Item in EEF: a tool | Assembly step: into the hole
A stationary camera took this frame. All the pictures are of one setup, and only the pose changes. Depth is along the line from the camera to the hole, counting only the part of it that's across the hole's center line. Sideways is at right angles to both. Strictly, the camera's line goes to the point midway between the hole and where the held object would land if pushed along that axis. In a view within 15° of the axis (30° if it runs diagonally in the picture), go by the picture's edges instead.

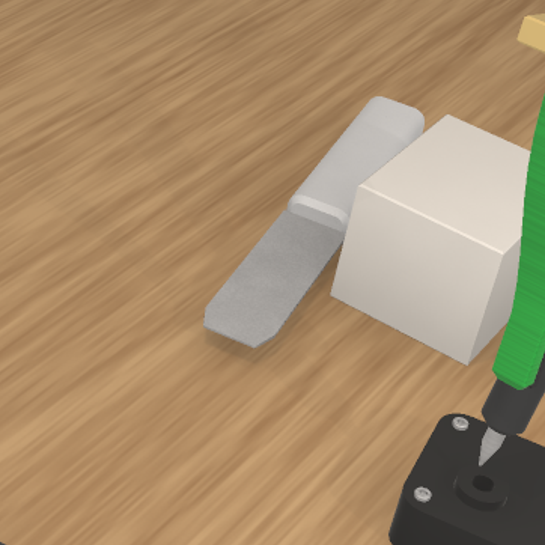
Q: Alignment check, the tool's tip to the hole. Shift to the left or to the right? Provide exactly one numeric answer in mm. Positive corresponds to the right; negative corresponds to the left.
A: 2.3

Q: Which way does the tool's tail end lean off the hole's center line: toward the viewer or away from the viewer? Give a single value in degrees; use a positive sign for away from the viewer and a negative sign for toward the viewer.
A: 9

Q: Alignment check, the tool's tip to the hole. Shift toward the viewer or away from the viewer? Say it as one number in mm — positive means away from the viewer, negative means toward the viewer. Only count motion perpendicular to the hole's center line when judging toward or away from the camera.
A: -2.4
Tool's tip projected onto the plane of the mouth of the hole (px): (476, 474)
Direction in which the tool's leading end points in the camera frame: [-0.31, 0.83, 0.46]

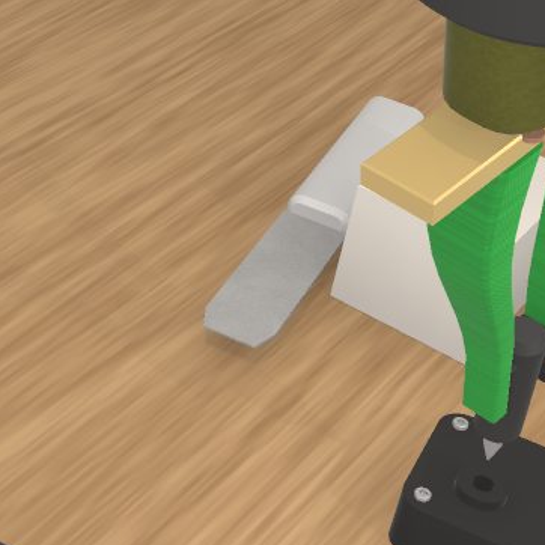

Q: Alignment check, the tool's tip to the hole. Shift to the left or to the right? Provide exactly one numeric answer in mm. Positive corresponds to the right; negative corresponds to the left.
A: 0.9

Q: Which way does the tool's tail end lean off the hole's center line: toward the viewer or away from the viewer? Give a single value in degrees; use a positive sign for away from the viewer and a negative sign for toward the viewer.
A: -14

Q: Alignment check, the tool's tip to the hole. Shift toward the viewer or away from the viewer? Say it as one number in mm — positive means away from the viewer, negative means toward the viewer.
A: 2.0
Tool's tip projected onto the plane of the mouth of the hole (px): (478, 486)
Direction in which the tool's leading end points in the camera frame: [-0.02, 0.67, 0.74]

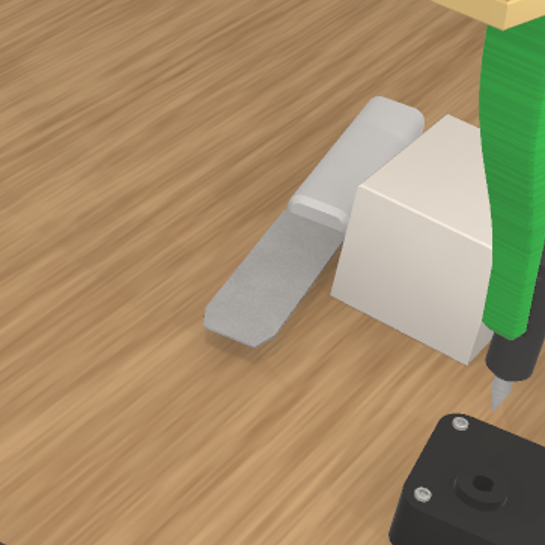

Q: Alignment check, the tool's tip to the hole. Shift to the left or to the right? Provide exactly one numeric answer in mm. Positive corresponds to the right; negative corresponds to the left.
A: 3.6

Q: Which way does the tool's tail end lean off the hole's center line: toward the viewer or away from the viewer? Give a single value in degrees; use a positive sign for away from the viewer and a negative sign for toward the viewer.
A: 0

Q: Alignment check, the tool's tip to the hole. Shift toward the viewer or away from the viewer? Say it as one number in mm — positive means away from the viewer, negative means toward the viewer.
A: -1.1
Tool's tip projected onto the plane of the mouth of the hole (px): (470, 475)
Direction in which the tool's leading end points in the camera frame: [-0.15, 0.81, 0.57]

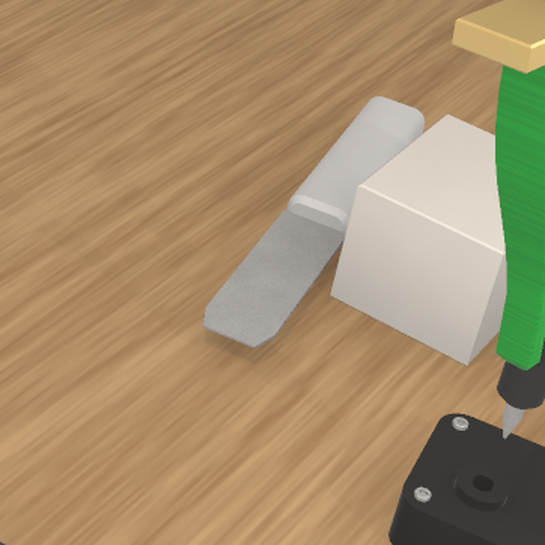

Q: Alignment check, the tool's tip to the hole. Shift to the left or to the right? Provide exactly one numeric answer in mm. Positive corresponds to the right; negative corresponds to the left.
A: -1.2

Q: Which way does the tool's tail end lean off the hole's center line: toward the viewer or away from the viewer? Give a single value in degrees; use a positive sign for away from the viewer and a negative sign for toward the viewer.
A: 0

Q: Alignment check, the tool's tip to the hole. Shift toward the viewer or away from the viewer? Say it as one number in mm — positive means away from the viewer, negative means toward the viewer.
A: -1.2
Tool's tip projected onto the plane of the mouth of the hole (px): (488, 482)
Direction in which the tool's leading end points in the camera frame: [-0.15, 0.81, 0.57]

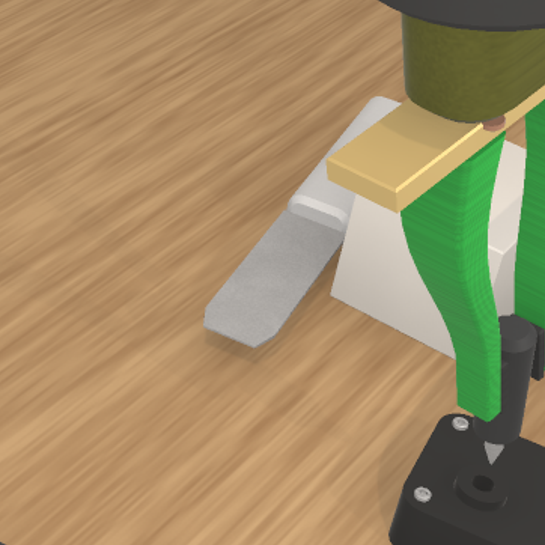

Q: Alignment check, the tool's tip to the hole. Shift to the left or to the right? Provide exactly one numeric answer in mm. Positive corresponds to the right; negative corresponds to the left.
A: -0.2

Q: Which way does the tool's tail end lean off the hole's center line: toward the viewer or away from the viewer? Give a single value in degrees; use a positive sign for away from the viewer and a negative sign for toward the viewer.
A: -13

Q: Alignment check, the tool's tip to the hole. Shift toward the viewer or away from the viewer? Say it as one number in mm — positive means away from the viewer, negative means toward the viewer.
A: -0.5
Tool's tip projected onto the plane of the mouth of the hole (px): (484, 482)
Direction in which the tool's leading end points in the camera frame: [0.04, 0.71, 0.70]

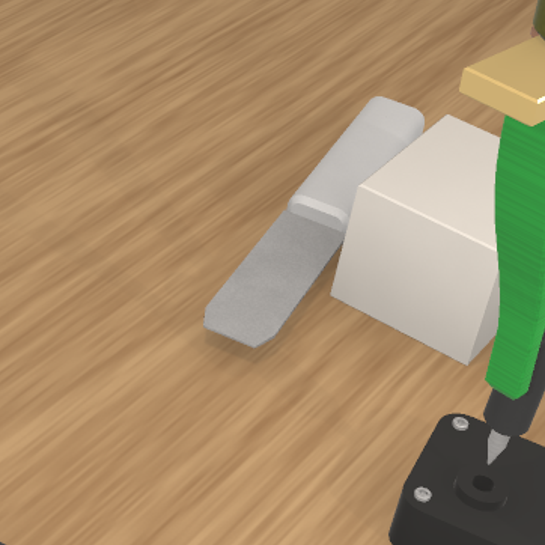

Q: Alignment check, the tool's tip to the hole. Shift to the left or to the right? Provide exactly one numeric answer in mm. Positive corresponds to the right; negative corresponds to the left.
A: 0.3

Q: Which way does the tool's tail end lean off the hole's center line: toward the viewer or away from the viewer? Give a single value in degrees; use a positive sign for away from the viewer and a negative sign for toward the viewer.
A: 2

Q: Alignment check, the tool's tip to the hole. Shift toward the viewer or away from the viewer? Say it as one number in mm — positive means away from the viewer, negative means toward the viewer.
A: -1.2
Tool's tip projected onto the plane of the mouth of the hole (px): (482, 480)
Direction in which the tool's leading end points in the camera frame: [-0.19, 0.81, 0.56]

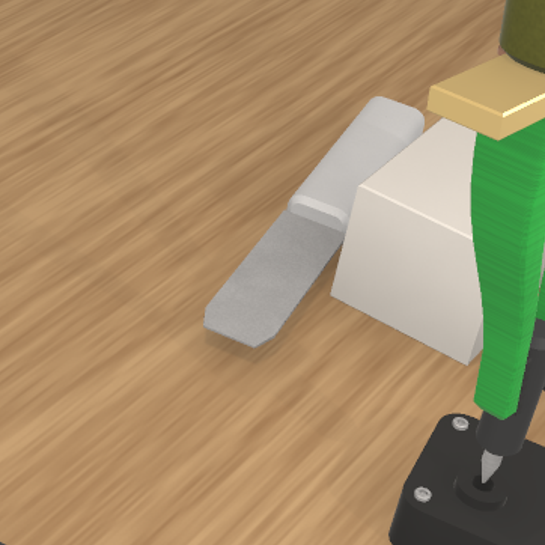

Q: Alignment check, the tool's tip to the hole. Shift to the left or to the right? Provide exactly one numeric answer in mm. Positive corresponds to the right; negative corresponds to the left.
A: 0.0

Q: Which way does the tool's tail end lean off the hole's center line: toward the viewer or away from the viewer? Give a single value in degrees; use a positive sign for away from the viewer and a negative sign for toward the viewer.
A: 0

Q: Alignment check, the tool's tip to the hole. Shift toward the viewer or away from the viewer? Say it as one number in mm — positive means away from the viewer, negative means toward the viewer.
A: 0.0
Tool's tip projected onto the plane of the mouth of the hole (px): (483, 483)
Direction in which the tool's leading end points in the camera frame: [-0.15, 0.81, 0.57]

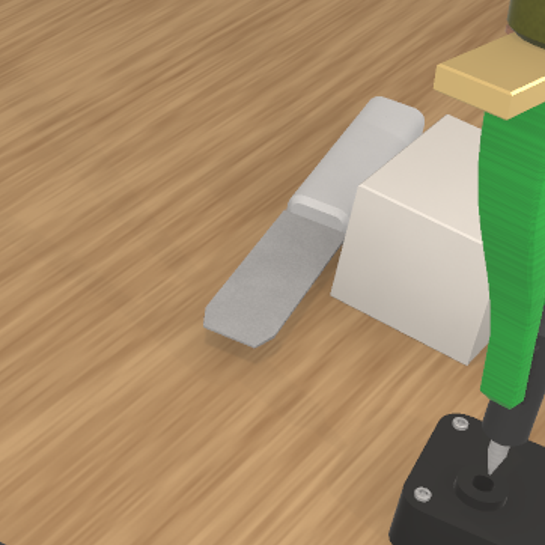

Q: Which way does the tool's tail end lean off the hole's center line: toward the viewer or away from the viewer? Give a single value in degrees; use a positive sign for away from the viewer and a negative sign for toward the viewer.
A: 0

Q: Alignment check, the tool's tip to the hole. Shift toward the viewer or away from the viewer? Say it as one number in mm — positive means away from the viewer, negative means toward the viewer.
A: 4.9
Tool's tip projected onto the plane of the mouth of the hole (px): (481, 496)
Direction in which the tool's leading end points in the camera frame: [-0.15, 0.81, 0.57]
